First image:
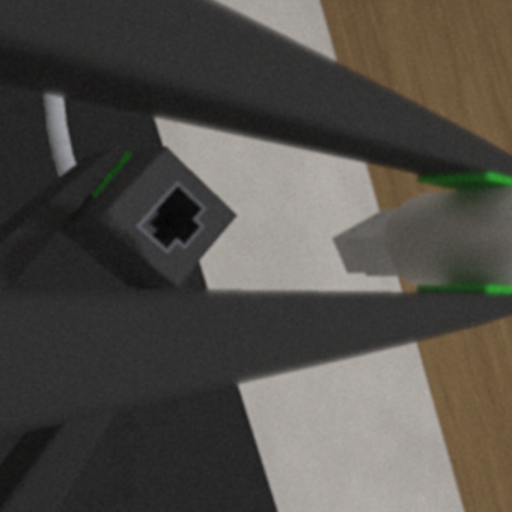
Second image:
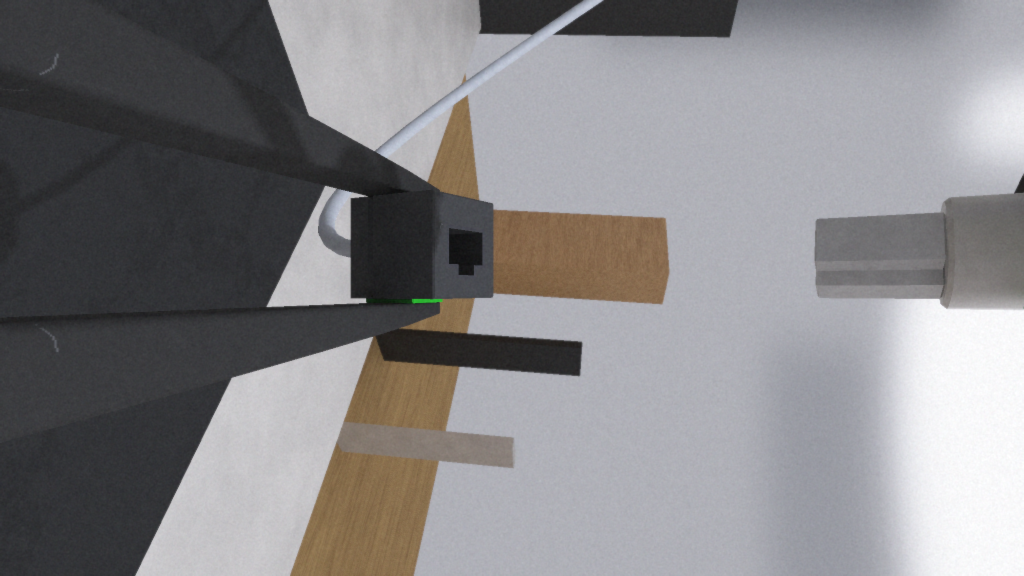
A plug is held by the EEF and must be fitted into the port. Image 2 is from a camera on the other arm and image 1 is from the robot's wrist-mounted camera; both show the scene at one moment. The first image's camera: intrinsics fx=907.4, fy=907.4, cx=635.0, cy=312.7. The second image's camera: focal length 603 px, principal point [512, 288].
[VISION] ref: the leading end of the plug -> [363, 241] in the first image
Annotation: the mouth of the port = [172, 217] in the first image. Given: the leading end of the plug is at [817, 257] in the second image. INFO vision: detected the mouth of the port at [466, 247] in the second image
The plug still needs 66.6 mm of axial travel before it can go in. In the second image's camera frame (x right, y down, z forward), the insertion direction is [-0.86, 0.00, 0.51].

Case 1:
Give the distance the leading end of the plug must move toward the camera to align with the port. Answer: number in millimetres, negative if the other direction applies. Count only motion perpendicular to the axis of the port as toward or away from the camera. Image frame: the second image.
-5.7
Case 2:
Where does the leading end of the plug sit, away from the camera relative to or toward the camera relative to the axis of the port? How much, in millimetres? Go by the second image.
Toward, 5.7 mm
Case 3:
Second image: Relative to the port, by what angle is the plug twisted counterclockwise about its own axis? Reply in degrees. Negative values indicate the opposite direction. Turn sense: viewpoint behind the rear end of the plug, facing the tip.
-22
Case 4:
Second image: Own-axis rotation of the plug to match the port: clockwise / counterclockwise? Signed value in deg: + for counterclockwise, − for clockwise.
+22
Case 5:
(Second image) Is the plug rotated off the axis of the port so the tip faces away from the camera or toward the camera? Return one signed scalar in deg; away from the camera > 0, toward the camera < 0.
0
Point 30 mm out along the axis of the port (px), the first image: [249, 211]
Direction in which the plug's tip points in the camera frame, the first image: [-0.81, -0.02, 0.59]
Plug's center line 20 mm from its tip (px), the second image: [989, 253]
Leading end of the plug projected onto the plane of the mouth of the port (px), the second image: [451, 265]
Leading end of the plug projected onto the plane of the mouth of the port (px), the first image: [170, 248]
